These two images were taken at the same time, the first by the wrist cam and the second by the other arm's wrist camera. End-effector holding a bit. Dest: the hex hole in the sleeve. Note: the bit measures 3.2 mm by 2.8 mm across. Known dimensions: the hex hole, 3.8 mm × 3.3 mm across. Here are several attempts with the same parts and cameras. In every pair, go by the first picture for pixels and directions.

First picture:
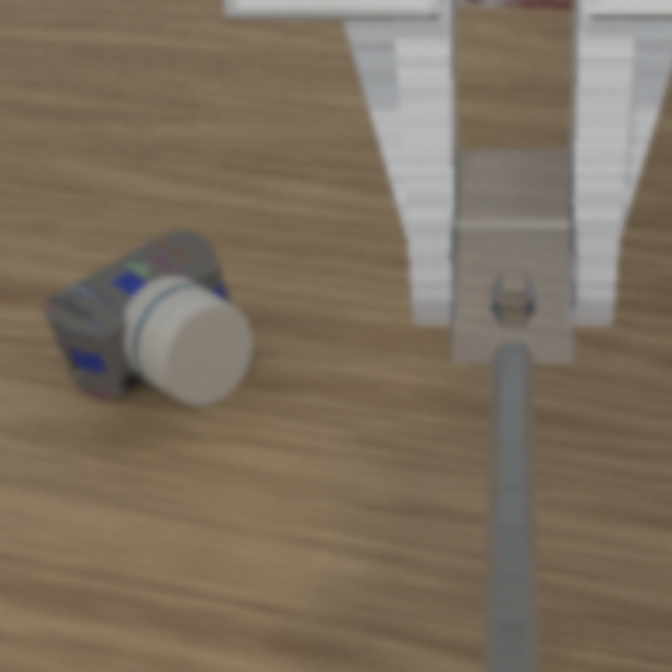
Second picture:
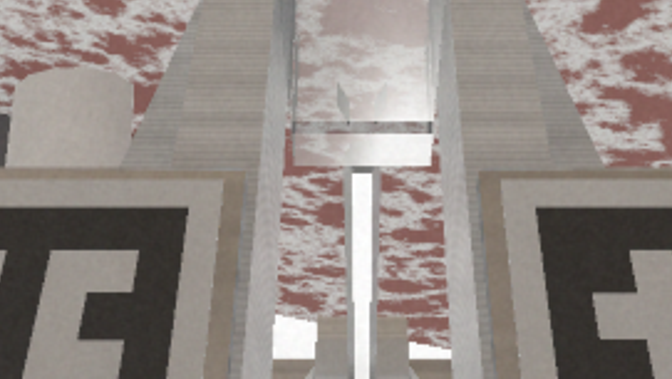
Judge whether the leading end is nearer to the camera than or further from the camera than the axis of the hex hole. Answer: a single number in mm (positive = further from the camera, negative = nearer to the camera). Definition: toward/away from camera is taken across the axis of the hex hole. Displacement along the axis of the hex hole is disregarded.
0.0
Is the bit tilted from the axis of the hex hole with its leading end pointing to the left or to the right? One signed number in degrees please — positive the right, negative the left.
0
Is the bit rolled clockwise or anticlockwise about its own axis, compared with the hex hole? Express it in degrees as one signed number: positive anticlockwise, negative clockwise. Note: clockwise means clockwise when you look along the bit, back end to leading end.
0
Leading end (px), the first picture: (512, 355)

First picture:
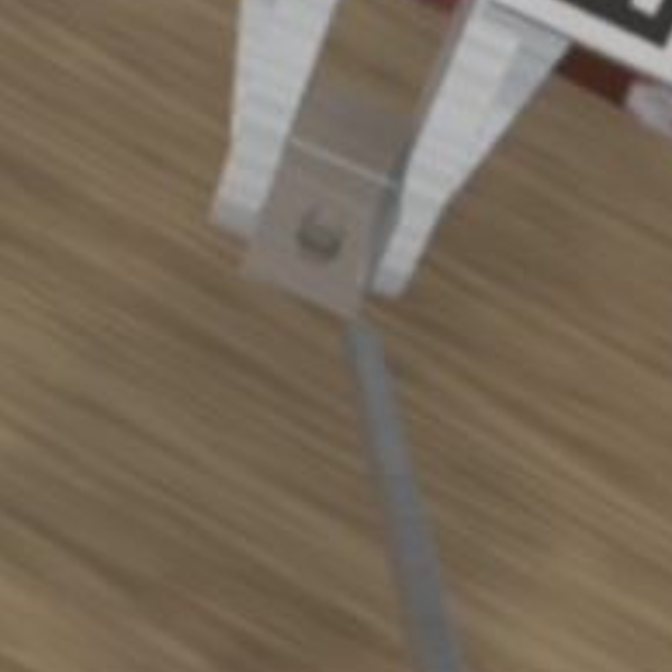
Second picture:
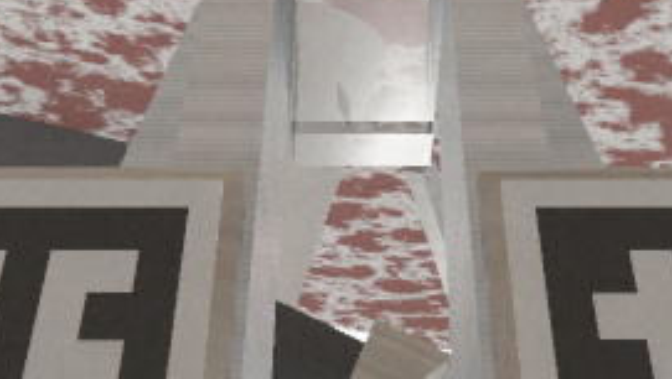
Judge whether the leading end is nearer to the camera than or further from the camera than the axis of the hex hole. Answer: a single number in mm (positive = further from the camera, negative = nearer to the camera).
+1.9
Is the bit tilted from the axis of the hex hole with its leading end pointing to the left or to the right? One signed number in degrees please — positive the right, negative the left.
-12
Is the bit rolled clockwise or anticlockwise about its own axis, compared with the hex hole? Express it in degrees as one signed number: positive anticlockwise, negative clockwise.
+18
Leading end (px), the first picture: (358, 335)

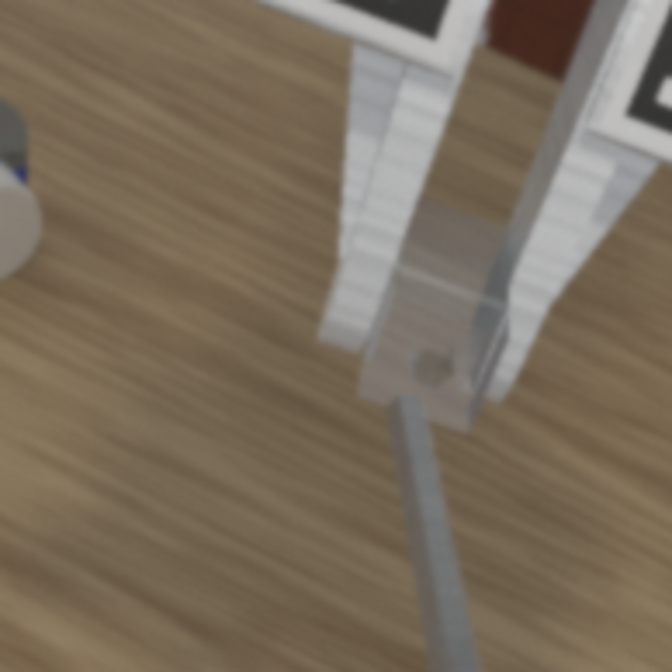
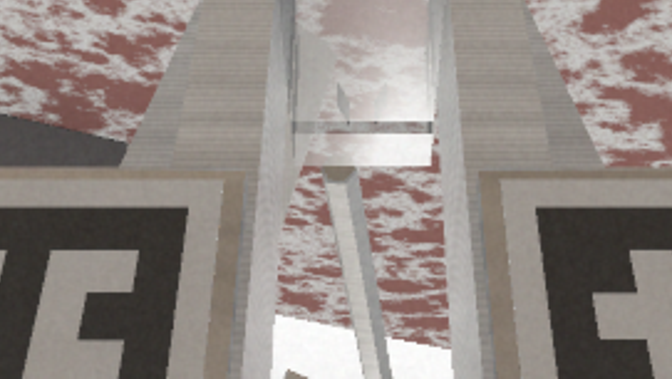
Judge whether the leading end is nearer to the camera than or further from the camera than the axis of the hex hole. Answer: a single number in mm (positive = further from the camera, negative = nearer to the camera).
-1.0
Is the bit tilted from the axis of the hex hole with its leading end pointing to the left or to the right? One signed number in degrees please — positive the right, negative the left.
-7
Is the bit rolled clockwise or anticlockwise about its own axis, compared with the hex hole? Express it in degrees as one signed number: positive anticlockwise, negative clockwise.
+10
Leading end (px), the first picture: (405, 409)
